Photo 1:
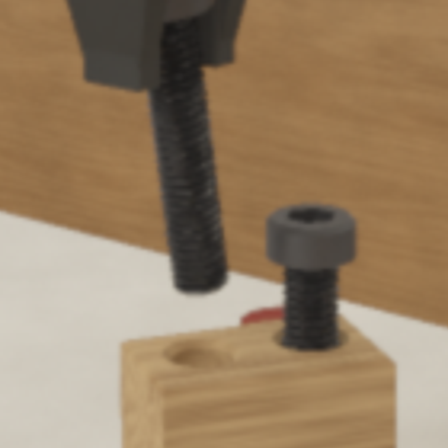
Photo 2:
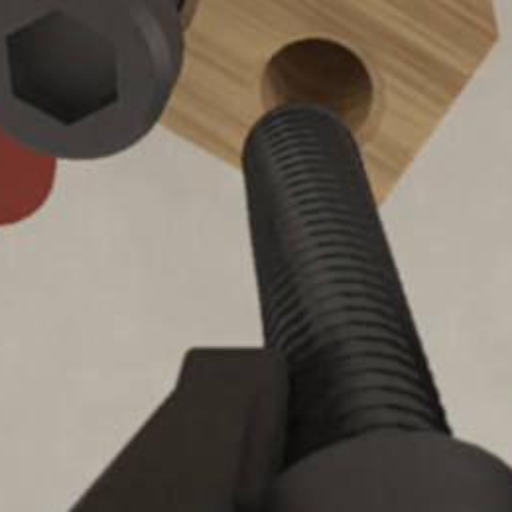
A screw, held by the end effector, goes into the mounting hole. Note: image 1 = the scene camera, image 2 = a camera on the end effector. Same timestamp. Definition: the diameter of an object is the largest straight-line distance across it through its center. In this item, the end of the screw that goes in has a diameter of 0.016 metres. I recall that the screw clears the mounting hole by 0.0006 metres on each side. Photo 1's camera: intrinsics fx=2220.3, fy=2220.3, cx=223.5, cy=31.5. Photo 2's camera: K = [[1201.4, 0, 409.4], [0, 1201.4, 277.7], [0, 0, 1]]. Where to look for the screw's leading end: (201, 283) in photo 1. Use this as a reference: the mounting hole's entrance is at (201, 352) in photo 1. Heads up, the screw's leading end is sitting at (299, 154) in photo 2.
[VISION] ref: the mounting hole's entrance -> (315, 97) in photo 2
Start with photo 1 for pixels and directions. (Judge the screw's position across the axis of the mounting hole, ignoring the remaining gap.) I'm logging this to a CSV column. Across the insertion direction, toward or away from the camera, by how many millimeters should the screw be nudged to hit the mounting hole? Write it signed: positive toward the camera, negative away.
1.1
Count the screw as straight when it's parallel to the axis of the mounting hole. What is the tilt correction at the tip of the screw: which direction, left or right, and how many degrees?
Left, 6°
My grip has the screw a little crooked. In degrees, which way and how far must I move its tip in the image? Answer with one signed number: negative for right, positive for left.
6°
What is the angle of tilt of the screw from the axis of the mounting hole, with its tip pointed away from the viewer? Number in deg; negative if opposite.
+8
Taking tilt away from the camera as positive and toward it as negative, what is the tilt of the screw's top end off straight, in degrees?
-8°
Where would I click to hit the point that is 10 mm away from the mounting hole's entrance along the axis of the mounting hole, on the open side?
(201, 317)
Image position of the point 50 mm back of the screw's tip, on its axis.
(179, 112)
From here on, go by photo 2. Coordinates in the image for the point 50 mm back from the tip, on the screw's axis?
(343, 354)
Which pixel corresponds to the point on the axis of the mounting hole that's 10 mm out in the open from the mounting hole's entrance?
(310, 123)
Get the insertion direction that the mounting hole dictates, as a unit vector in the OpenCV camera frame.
[0.00, -0.50, 0.87]
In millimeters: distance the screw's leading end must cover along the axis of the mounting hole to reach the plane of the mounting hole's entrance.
19.3 mm
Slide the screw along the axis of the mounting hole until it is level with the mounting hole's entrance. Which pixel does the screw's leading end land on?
(309, 101)
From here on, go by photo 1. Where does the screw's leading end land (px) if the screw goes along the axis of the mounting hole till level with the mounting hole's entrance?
(201, 351)
